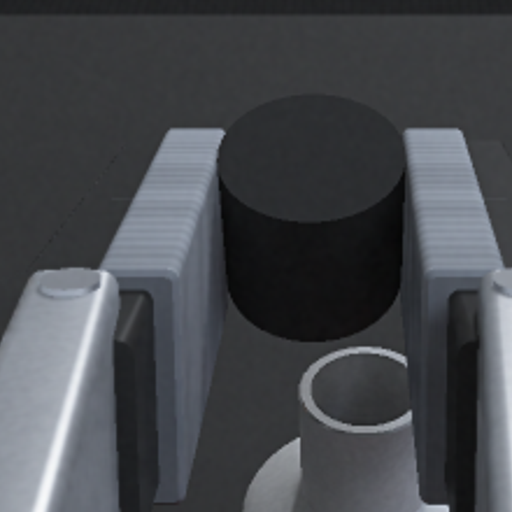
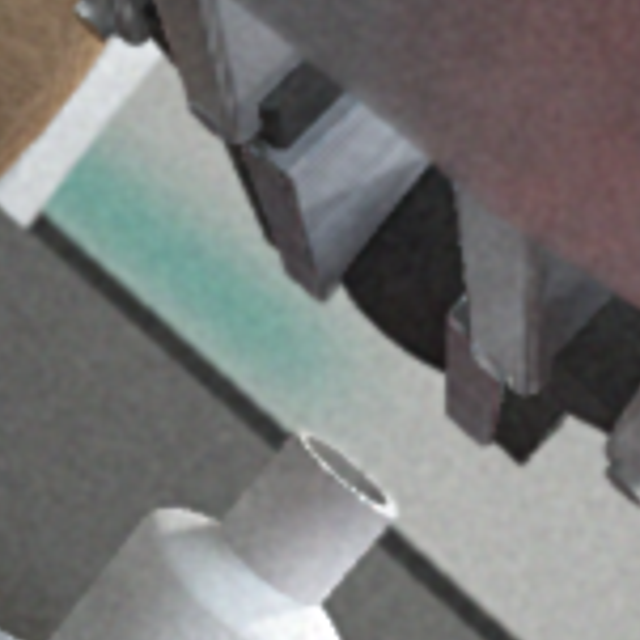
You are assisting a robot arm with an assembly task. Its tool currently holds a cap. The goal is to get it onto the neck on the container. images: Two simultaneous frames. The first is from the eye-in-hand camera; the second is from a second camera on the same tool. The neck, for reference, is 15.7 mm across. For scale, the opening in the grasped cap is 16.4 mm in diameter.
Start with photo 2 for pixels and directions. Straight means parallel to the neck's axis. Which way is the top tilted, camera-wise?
Toward the camera.
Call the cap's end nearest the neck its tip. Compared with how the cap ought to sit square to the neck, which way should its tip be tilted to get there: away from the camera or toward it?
Toward it
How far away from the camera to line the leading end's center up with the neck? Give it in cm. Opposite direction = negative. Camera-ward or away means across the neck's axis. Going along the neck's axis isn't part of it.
0.12
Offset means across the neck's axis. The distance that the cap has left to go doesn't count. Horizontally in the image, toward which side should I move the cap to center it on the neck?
The right.
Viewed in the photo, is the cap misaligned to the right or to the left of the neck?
Left
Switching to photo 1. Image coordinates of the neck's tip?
[364, 388]
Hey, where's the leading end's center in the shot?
[314, 275]
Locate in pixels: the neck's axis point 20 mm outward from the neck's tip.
[364, 248]
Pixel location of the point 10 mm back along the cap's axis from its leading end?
[312, 211]
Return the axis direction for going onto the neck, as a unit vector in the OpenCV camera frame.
[0.01, 0.88, 0.47]
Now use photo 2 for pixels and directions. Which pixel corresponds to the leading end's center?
[407, 325]
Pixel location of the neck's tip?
[347, 471]
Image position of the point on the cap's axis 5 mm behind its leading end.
[433, 292]
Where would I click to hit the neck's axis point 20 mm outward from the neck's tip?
[457, 343]
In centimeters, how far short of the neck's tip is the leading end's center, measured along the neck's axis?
1.80 cm
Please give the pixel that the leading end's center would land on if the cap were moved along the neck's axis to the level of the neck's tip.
[308, 441]
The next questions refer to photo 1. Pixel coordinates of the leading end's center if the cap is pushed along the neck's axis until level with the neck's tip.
[317, 401]
